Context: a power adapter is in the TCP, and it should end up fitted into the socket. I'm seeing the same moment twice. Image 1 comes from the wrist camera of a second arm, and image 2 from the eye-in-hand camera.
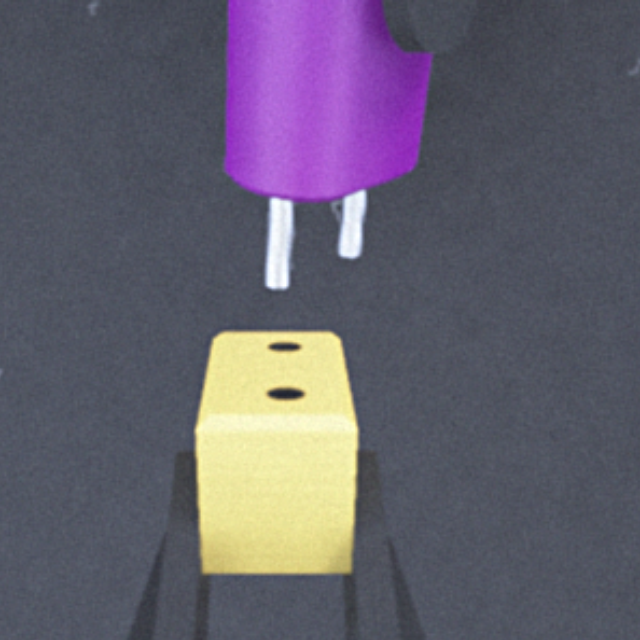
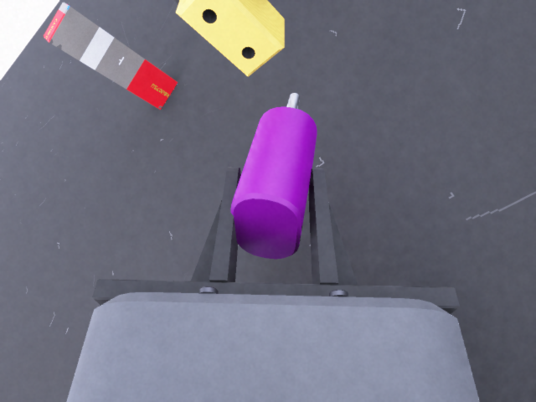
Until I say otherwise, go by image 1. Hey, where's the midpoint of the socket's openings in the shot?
(285, 368)
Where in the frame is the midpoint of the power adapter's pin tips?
(314, 269)
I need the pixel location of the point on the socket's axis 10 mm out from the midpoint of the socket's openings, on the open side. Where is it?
(285, 296)
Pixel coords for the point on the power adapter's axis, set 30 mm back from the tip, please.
(329, 86)
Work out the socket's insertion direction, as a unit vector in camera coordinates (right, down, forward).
[0.00, 0.88, 0.47]
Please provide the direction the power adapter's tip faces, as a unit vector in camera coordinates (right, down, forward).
[-0.05, 0.78, 0.63]
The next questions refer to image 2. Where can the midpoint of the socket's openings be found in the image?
(229, 35)
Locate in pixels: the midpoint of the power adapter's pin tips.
(293, 115)
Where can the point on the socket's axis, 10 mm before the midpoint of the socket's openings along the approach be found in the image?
(227, 51)
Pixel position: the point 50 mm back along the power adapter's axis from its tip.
(272, 201)
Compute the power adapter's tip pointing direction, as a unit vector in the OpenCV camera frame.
[0.20, -0.74, 0.64]
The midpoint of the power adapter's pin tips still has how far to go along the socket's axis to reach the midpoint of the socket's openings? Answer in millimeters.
3.2 mm
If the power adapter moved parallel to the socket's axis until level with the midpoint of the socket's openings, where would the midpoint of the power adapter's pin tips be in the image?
(293, 110)
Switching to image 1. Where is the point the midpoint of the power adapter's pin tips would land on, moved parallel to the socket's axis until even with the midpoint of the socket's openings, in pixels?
(313, 287)
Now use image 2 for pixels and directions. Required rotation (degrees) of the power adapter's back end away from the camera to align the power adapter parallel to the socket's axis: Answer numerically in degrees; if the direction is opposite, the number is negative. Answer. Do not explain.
5.3
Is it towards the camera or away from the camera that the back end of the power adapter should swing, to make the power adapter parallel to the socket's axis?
away
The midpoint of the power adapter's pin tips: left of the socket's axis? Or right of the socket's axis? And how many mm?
right, 26.8 mm
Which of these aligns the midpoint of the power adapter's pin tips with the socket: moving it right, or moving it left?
left
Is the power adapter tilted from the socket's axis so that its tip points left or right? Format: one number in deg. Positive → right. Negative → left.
9.7
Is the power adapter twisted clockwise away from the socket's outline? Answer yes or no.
Yes
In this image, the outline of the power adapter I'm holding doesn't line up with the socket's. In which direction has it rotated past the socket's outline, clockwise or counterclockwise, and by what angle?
Clockwise, 42.5°.
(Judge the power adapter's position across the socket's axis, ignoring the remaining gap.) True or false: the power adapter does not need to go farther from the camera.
True
